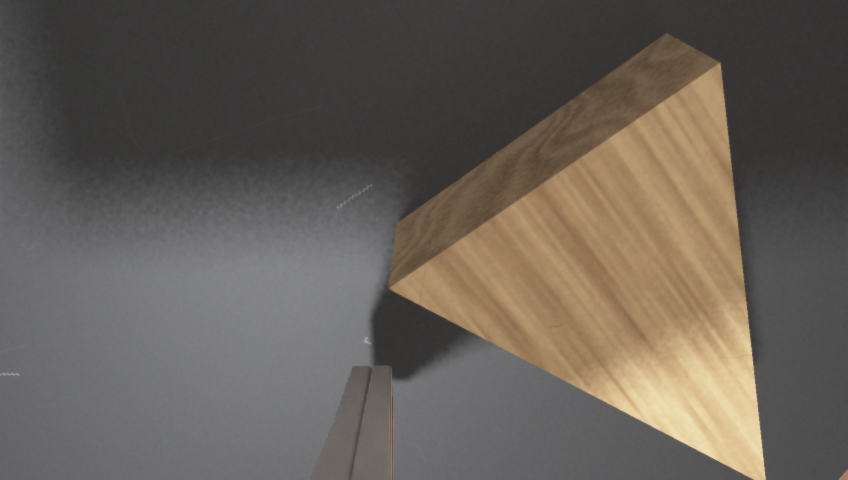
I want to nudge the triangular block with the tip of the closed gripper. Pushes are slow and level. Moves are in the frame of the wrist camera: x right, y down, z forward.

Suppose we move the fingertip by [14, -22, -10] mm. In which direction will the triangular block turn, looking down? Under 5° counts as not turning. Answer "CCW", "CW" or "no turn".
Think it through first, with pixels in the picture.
The push goes from [374, 393] to [482, 238].
In the picture, it goes mostly up.
The center of mass is at [608, 259]. Projected to the push's height, it's at [604, 250].
The push's line passes left of the center of mass.
Pushing up, left of the center of mass, turns it clockwise.
Answer: CW

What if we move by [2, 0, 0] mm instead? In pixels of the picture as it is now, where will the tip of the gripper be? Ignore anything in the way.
[385, 393]
